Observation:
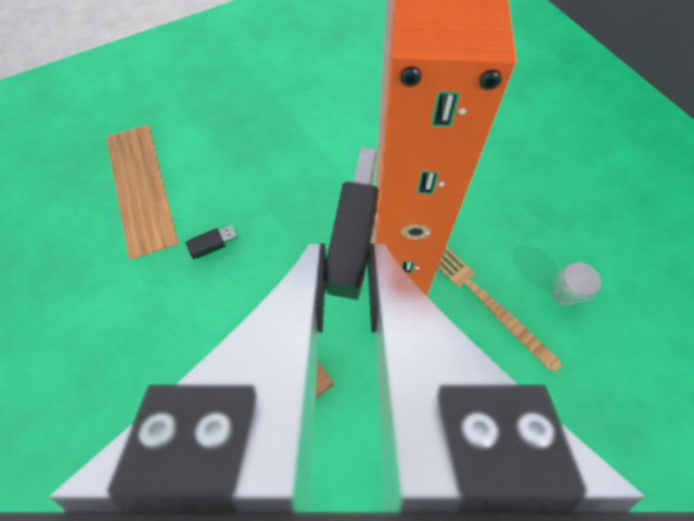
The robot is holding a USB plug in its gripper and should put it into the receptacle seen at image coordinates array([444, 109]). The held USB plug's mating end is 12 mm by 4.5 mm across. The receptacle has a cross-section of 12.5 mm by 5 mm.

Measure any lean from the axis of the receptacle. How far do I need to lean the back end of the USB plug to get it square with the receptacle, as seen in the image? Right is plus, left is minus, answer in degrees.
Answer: 7°
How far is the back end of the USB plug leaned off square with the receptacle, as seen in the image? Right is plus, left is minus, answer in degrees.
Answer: -7°
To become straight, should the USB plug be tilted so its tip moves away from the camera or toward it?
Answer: It should be tilted so its tip moves away from the camera.
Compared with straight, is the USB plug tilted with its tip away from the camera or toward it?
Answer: It's tilted with its tip toward the camera.
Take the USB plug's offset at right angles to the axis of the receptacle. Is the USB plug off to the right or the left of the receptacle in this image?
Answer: The left
